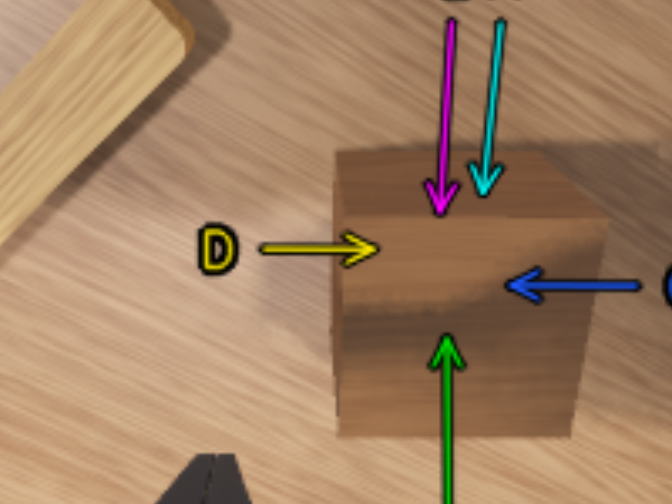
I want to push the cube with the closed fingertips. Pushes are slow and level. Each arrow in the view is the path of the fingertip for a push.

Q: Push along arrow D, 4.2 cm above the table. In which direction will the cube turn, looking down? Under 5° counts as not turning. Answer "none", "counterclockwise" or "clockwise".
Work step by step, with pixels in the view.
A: The push goes from (263, 249) to (373, 249).
In the view, it goes mostly right.
The center of mass is at (444, 285). Projected to the push's height, it's at (452, 303).
The push's line passes above the center of mass.
Pushing right, above the center of mass, turns it clockwise.
Answer: clockwise
